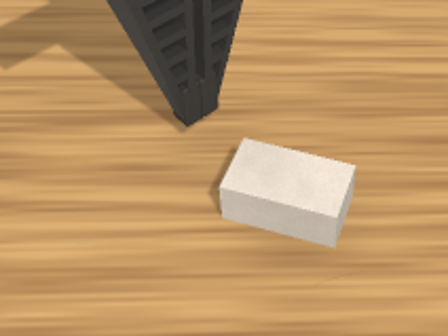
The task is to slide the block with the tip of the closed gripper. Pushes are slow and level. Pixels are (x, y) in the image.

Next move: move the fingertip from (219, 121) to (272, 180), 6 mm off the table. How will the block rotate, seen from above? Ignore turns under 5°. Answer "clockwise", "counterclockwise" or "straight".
counterclockwise
